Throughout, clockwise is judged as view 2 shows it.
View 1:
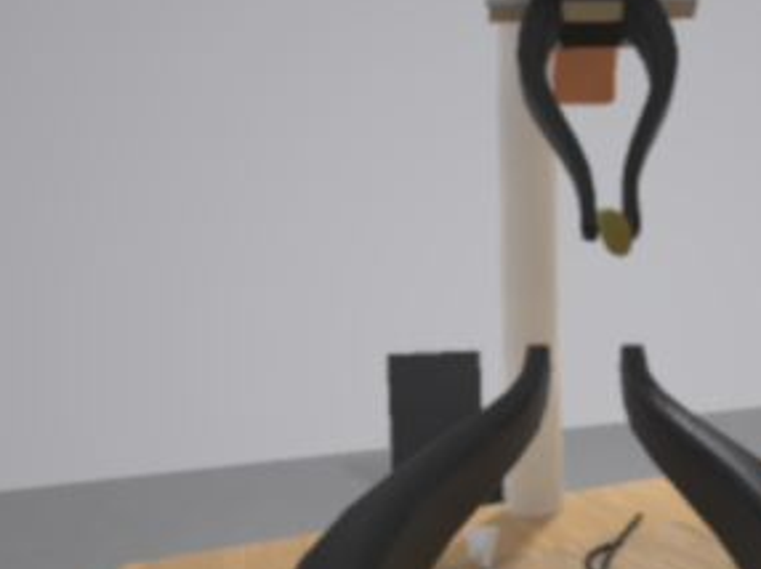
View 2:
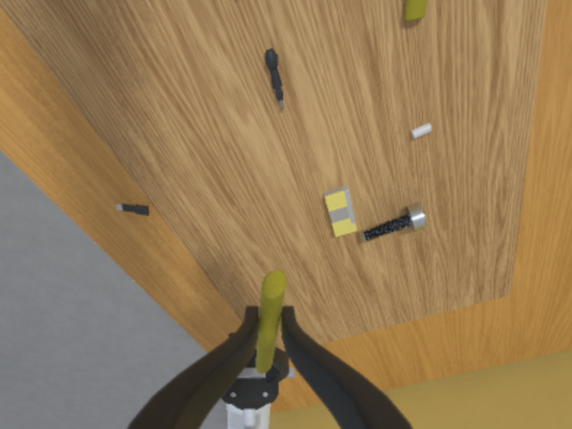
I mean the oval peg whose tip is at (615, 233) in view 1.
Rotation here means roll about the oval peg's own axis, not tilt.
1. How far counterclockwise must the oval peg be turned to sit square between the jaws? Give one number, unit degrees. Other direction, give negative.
20
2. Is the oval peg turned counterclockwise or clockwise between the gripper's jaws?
Clockwise
